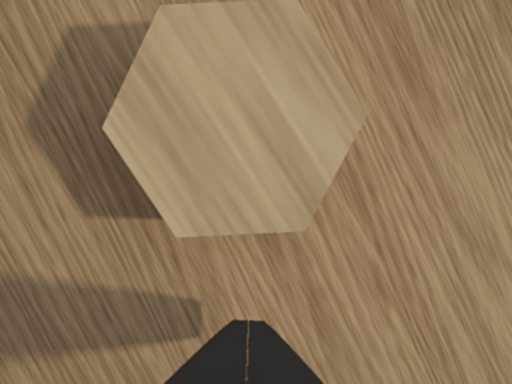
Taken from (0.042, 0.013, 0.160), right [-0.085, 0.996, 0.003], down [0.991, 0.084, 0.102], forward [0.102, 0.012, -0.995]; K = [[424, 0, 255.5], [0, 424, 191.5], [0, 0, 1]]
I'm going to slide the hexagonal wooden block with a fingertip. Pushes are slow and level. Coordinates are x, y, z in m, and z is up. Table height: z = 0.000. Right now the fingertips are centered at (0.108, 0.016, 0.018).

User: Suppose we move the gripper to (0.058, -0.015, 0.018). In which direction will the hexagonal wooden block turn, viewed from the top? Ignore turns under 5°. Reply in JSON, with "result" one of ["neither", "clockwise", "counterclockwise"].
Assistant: {"result": "clockwise"}

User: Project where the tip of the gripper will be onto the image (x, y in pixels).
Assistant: (168, 188)

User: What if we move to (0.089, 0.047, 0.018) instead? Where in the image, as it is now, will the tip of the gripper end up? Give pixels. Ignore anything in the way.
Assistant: (341, 293)
